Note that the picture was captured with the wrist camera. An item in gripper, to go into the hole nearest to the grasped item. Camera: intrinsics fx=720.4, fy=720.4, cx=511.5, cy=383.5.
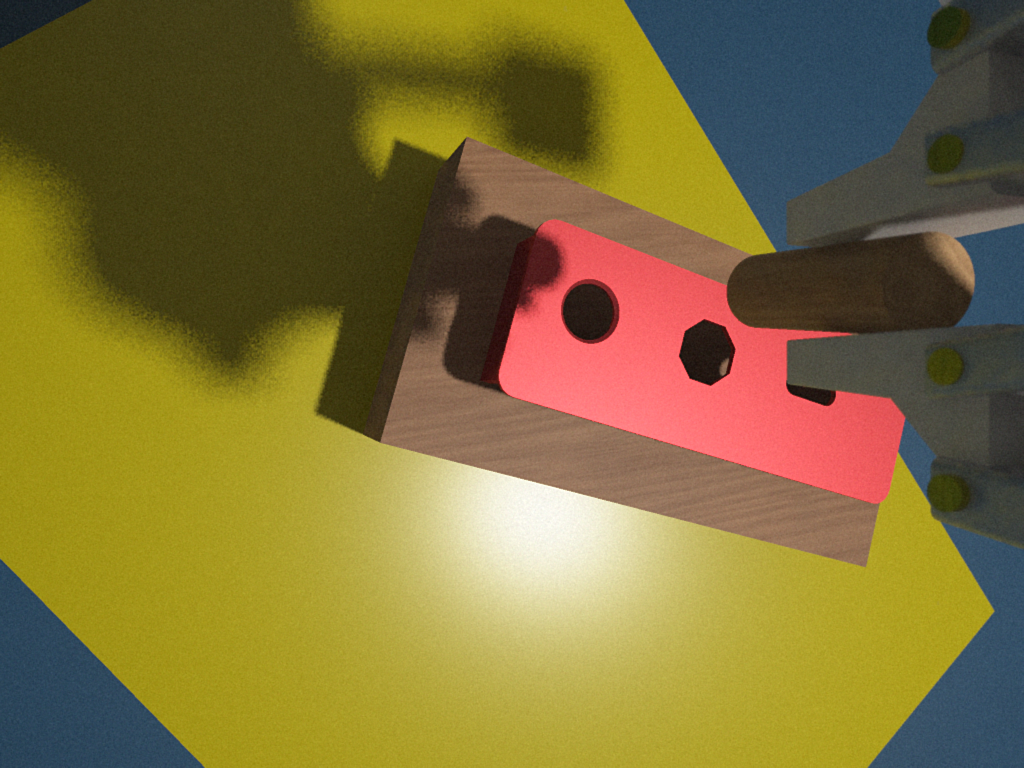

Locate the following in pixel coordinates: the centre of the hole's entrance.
[590, 311]

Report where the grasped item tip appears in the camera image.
[760, 291]

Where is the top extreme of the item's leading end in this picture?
[755, 254]

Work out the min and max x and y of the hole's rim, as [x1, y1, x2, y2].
[564, 282, 616, 339]

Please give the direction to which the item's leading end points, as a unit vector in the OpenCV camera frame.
[-0.19, -0.11, 0.98]

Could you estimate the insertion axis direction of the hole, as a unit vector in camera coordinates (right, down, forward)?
[-0.34, 0.00, 0.94]

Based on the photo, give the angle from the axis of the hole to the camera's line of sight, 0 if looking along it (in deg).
26°

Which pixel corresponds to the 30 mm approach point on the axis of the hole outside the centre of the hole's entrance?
[649, 298]

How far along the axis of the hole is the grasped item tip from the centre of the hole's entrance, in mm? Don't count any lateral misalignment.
55.3 mm

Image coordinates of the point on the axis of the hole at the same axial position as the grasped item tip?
[718, 283]

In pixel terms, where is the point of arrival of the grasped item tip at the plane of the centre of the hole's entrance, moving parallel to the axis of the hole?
[623, 316]

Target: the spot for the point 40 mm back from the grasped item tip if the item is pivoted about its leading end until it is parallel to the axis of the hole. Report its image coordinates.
[946, 257]

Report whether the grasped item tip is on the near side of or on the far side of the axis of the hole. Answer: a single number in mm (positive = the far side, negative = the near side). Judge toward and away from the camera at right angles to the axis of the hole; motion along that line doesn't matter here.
9.2

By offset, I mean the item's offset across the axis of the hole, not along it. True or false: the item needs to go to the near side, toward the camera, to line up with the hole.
True

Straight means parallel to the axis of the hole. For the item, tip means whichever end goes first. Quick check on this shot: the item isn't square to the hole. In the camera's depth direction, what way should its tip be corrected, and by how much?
Toward the camera, 10°

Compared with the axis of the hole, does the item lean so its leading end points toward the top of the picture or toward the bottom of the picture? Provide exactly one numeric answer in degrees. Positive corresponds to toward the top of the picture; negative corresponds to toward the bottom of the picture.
4

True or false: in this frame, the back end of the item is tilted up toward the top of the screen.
False

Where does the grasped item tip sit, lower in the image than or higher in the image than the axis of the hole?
lower

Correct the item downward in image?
No
